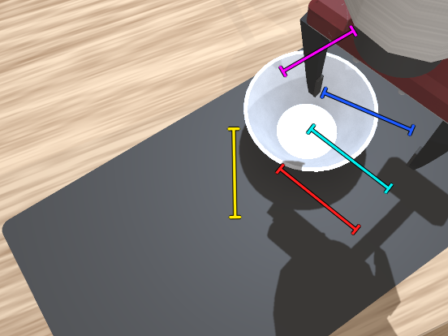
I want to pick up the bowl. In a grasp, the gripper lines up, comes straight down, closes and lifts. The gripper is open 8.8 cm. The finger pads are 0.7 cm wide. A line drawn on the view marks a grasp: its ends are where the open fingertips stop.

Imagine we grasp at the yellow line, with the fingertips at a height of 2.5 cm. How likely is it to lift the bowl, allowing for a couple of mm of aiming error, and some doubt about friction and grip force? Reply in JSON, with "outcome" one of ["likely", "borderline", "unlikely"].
{"outcome": "unlikely"}
